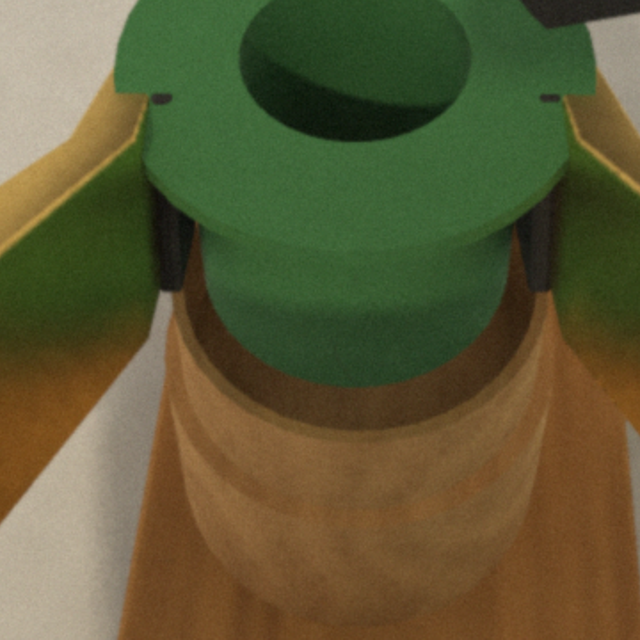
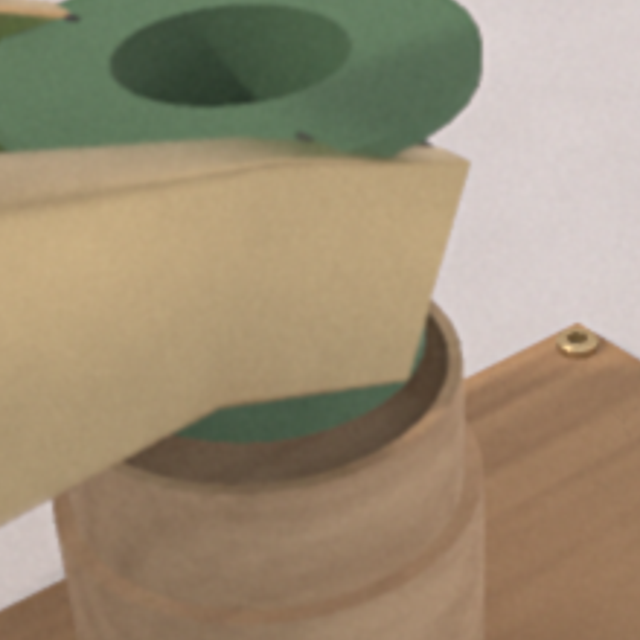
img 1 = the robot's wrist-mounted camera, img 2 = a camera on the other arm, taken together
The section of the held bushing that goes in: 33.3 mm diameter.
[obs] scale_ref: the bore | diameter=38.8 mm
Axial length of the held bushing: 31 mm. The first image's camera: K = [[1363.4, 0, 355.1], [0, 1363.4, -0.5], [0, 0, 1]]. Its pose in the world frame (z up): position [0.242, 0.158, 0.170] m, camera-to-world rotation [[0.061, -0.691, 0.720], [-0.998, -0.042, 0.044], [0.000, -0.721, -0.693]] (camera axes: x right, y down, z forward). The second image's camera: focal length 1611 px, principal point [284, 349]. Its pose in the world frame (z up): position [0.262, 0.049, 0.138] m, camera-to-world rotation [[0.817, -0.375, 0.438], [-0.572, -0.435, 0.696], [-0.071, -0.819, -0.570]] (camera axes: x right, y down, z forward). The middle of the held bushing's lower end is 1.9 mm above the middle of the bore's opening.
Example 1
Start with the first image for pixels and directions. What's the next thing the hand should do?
It's lined up and straight, so slide it straight in.
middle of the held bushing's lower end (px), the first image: [356, 251]
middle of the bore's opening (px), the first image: [360, 268]
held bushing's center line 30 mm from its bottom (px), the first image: [355, 62]
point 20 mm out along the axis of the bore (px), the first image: [360, 151]
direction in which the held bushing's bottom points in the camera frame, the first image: [0.00, 0.72, 0.69]
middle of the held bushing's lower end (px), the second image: [259, 340]
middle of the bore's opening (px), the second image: [255, 361]
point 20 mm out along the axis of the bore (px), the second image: [238, 187]
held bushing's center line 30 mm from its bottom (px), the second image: [231, 65]
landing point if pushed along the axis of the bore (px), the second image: [260, 355]
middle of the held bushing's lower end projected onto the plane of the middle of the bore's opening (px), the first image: [356, 261]
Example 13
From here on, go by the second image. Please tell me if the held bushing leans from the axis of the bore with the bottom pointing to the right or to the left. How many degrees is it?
0 degrees
